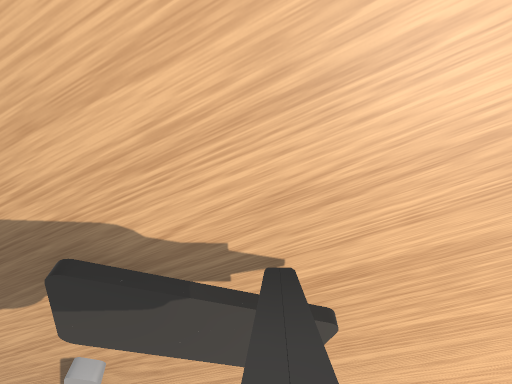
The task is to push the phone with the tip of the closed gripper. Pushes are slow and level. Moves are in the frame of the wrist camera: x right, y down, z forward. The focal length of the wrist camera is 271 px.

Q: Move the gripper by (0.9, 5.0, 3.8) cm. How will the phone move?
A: It slides, and turns clockwise by about 25° (seen from above).

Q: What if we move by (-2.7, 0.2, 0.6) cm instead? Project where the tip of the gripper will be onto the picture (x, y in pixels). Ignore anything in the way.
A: (219, 269)

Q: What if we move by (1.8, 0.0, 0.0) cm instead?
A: (320, 270)

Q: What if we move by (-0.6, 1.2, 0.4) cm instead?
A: (264, 293)
